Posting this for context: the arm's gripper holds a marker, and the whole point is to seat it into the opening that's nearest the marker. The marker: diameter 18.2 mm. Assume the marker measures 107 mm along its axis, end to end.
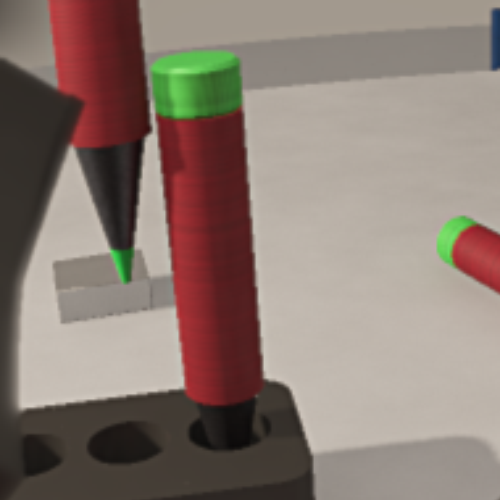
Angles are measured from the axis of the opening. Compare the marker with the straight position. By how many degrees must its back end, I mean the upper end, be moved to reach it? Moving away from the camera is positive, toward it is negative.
-3°
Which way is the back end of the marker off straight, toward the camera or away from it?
Away from the camera, by 3°.
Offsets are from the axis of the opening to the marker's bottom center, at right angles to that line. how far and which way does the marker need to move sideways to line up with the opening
4.6 mm left
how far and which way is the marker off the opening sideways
4.6 mm right
